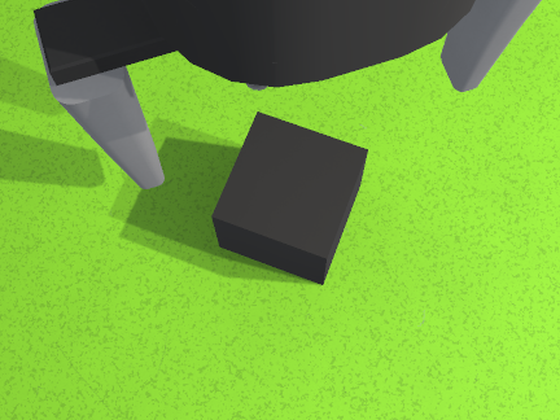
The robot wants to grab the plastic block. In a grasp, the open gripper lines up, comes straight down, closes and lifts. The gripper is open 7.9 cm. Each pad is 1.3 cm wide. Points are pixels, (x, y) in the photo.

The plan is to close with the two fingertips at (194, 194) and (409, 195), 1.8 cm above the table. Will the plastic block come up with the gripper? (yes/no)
yes
